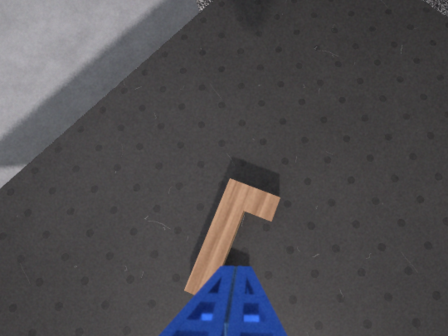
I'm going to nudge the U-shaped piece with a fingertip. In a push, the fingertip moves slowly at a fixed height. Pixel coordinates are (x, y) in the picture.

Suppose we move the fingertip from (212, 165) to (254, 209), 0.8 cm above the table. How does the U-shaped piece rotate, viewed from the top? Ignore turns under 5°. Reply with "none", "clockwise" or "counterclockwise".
clockwise
